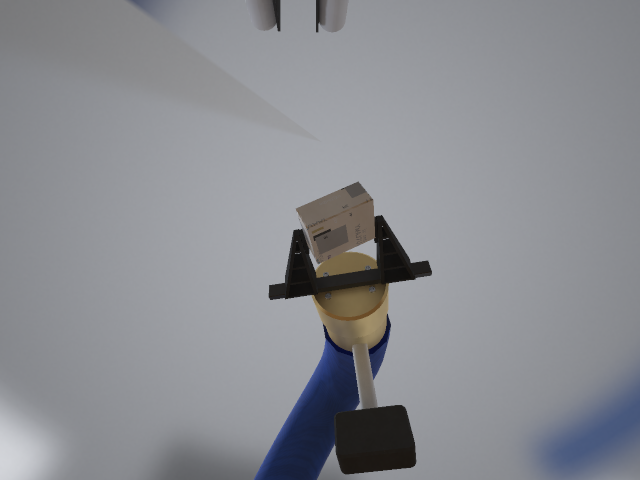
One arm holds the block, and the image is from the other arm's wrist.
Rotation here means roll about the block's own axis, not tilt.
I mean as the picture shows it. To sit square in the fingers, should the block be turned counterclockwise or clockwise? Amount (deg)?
19° clockwise
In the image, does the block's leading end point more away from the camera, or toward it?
Toward
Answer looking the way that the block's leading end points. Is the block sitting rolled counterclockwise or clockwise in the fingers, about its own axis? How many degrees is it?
19° clockwise
